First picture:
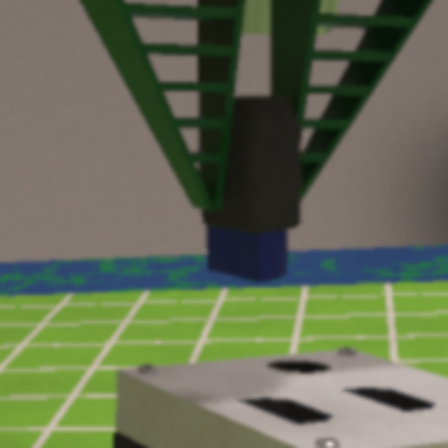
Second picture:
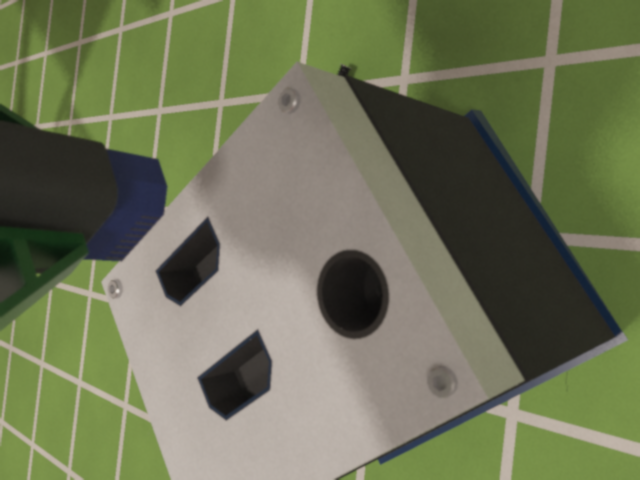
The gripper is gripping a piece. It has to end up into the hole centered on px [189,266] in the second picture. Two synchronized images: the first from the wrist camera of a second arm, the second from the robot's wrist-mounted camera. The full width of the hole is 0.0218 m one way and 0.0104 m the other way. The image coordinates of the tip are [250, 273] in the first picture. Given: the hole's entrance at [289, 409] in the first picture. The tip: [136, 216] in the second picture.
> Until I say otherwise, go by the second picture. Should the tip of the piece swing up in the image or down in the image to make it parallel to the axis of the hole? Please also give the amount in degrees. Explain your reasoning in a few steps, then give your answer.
Tip at [136, 216]
20 mm back along its center line: [21, 203]
If it were straight, that would be at [23, 213]
The difference has a component of 10.1 px up in the image
At about 6.49 px/mm, that's 10.1 / 6.49 = 1.6 mm
Its back end leans asin(1.6 / 20) = 5° that way, so its tip points down in the image
=> Up, 5 degrees
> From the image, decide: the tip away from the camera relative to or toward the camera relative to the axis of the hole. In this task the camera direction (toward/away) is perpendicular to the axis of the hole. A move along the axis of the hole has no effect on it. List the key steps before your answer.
The second picture: tip at [136, 216], hole at [189, 266]
The first picture: tip at [250, 273], hole at [289, 409]
Let g be the gap along the axis, d the offset away from the second picture's camera, and s the offset downward in the second picture
s ≈ -10.2 mm
In the second picture it looks 8.9 mm out along the axis: 0.78 g + 0.62 d + 0.03 s = 8.9
In the first picture it looks 29.8 mm out along the axis: 0.97 g - 0.24 d + 0.01 s = 29.8
Solving: g = 26.3 mm, d = -18.3 mm
=> Toward
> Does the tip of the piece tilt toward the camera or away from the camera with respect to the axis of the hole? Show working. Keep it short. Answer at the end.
If it were straight, the piece would be seen about 56° from end-on
It's seen about 59° from end-on
Its back end leans 59 - 56 = 3° away from the camera, so its tip points toward the camera
=> Toward
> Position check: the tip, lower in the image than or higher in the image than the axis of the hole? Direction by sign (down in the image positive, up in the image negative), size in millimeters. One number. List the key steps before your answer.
Tip at [136, 216], hole at [189, 266]
Gap along the axis ≈ 26.4 mm
Pushed straight in, it lands at [244, 220]
Its miss has a component of 45.8 px up in the image
Scale that way ≈ 4.49 px/mm
Offset = 45.8 / 4.49 = 10.2 mm
=> -10.2
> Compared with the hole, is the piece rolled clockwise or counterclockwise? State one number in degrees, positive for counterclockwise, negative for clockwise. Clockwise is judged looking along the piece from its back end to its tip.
0
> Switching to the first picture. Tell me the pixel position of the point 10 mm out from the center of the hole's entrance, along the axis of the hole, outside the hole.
[293, 364]
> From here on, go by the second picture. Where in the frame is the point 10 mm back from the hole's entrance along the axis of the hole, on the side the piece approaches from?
[153, 268]
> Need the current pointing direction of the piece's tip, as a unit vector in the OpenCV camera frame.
[0.66, 0.07, 0.74]
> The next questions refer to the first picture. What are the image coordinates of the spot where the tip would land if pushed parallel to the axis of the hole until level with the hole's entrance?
[242, 389]
